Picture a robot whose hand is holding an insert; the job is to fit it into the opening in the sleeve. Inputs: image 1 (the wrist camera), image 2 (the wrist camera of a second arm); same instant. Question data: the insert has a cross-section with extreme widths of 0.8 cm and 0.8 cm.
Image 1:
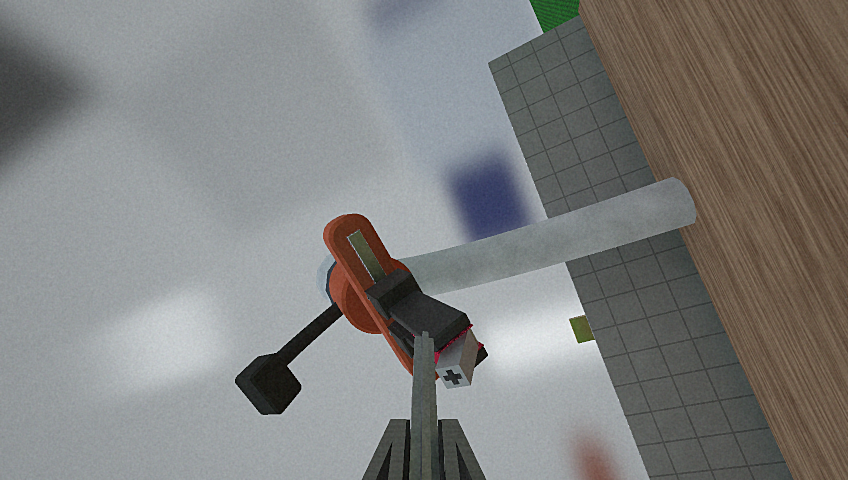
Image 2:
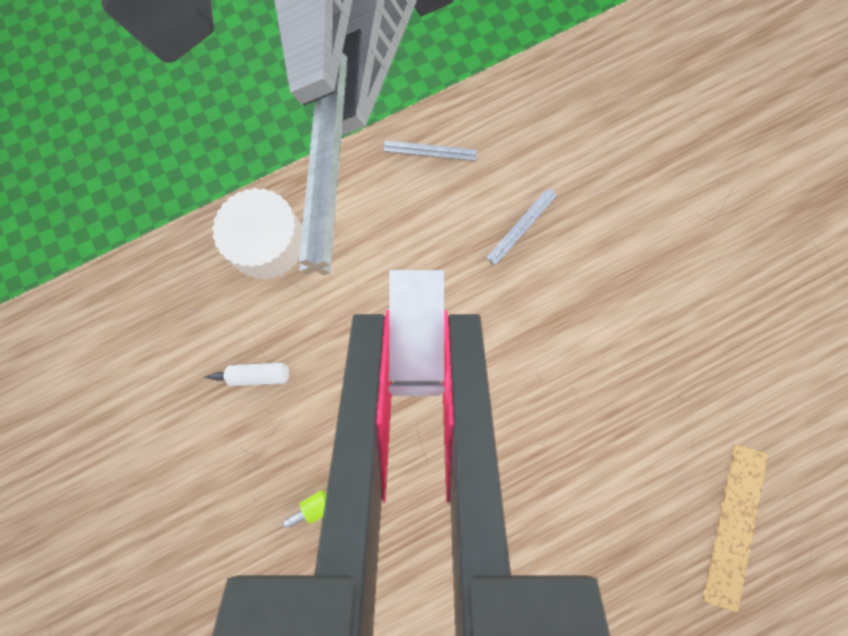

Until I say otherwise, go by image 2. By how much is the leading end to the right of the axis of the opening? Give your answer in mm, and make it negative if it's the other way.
-23.8

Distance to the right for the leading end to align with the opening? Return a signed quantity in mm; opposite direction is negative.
23.8

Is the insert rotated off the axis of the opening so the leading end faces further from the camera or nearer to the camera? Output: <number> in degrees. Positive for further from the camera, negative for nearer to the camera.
-18

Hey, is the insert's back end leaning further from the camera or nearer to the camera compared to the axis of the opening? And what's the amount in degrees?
18 degrees further

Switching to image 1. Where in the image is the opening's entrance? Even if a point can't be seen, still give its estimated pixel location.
[452, 377]

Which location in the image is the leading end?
[423, 339]

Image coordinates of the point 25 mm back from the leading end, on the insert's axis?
[423, 379]

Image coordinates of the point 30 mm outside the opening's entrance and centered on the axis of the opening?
[435, 439]

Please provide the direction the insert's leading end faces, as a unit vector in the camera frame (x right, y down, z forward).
[0.00, -0.29, 0.96]

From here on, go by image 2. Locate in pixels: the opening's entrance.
[417, 275]

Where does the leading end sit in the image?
[315, 267]

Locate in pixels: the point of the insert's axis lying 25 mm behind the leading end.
[323, 179]

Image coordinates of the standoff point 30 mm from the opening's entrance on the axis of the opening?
[417, 151]

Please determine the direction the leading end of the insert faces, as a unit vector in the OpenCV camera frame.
[-0.01, 0.91, -0.41]

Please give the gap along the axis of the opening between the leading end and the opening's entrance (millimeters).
1.4

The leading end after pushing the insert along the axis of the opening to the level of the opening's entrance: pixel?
[315, 273]

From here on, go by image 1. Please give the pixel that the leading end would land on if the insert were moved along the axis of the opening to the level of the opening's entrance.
[424, 337]
